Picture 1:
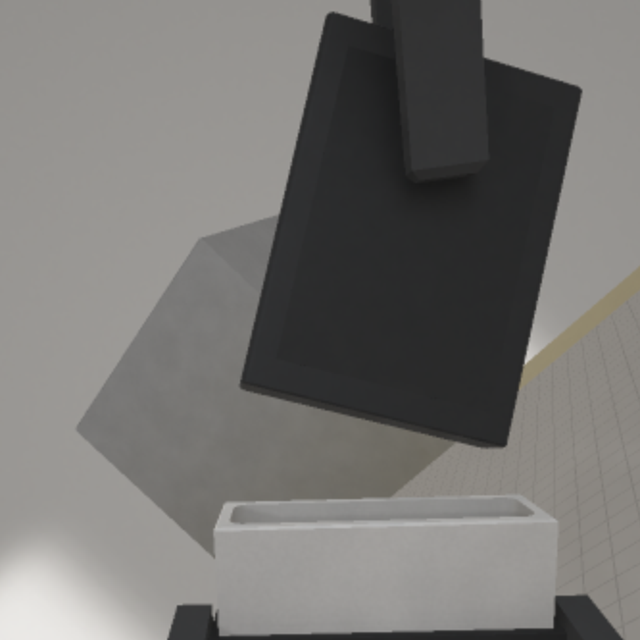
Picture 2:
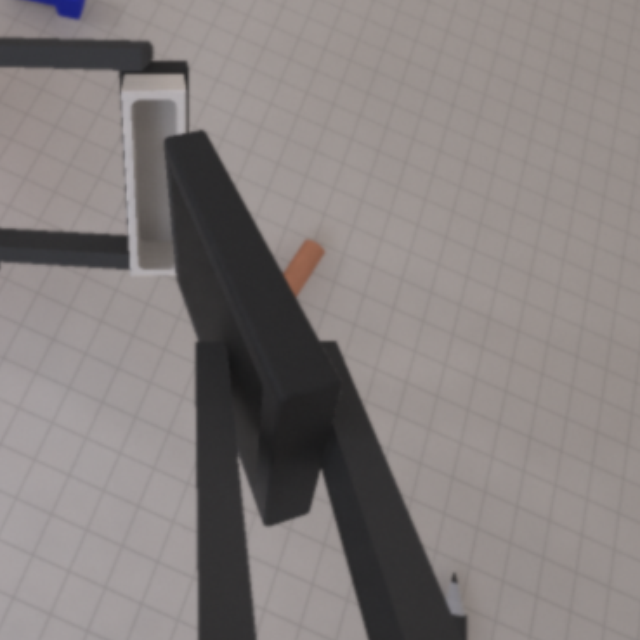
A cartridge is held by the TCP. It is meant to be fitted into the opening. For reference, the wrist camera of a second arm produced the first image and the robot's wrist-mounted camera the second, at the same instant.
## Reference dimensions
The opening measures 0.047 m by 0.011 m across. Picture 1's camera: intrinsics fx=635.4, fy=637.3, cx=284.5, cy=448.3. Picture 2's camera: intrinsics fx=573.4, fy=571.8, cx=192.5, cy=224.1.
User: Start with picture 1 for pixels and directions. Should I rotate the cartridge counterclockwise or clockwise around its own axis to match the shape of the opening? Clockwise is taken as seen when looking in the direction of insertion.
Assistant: Clockwise
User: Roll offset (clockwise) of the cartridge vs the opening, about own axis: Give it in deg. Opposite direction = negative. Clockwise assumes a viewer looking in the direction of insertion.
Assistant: -5.3
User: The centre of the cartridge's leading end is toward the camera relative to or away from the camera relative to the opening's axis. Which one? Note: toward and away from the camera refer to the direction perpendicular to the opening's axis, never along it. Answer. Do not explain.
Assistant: Away
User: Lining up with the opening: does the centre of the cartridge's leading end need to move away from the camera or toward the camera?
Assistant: Toward
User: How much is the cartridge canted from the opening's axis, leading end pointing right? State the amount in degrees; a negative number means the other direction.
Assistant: -12.7
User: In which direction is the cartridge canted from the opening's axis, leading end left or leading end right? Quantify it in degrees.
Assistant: Left, 12.7°
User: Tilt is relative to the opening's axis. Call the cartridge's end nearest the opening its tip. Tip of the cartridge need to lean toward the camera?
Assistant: No
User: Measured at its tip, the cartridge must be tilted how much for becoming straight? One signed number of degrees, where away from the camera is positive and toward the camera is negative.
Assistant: +15.1°
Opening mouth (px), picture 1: (378, 510)
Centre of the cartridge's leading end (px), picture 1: (370, 418)
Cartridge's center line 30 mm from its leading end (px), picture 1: (409, 246)
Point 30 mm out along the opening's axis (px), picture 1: (377, 318)
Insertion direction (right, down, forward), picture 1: [0.03, 0.98, 0.18]
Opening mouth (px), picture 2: (156, 190)
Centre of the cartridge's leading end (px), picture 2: (189, 213)
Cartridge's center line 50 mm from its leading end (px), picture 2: (268, 398)
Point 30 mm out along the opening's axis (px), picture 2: (156, 249)
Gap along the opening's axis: 14 mm
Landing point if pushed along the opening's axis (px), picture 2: (186, 189)
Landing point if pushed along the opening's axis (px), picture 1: (371, 497)
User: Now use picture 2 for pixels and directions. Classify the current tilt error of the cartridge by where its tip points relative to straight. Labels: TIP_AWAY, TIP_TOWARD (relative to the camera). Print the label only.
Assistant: TIP_TOWARD
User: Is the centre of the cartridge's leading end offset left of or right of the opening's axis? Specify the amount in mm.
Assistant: Right, 8 mm
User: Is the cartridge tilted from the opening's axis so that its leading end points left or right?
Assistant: Left
